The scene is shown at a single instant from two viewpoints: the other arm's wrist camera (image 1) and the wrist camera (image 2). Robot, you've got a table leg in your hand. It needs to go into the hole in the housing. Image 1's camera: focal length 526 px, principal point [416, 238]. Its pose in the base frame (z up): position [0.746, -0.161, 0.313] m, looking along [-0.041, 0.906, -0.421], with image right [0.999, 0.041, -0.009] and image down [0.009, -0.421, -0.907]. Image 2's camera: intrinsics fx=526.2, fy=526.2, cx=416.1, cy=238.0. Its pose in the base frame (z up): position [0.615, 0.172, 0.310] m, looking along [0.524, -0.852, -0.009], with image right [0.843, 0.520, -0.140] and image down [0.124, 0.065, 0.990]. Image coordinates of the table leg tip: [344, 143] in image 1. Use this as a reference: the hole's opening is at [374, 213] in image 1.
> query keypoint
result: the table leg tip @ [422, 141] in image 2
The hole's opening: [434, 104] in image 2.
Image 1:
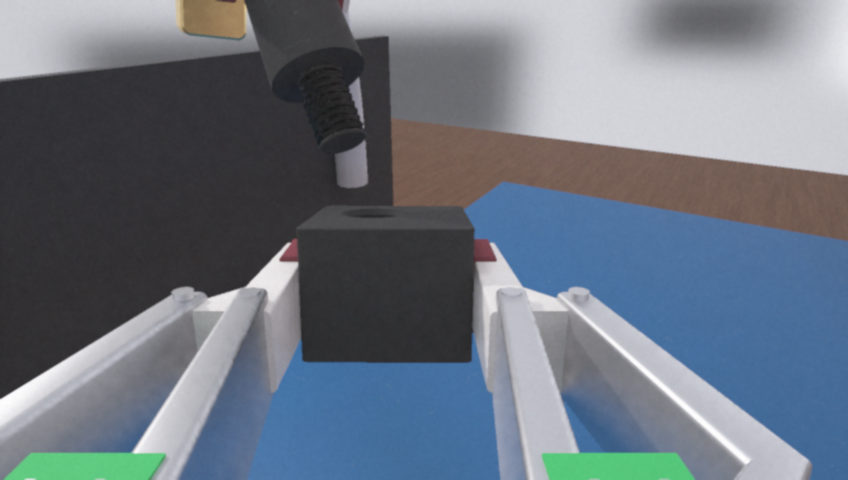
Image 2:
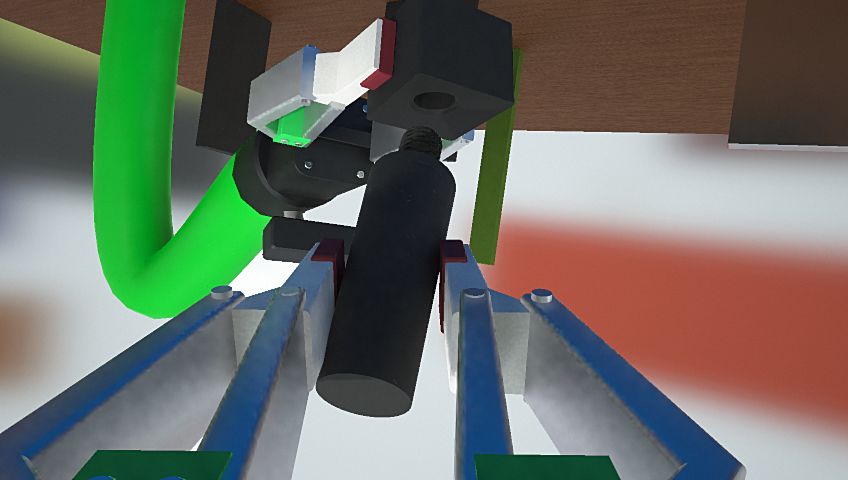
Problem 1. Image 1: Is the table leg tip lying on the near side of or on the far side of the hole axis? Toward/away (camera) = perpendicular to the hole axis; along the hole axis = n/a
Far side
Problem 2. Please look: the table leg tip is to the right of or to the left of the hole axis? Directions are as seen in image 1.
Left
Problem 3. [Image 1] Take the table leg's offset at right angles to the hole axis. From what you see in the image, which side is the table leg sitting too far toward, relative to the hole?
The left
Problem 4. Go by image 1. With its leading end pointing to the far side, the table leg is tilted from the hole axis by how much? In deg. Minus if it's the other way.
-23
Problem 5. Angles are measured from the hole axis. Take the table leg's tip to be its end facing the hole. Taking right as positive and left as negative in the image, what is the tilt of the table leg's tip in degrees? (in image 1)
19°
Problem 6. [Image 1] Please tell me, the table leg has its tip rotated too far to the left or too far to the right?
Too far to the right.
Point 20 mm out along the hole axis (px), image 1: [373, 147]
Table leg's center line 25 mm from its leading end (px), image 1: [317, 74]
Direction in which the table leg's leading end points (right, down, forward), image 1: [0.36, 0.92, -0.16]
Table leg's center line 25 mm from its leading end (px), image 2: [411, 186]
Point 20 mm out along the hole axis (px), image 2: [434, 150]
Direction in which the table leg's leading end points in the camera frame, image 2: [0.15, -0.75, 0.64]
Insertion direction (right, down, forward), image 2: [0.01, -0.98, 0.21]
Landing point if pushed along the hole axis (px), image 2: [422, 90]
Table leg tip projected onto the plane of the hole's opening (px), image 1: [345, 209]
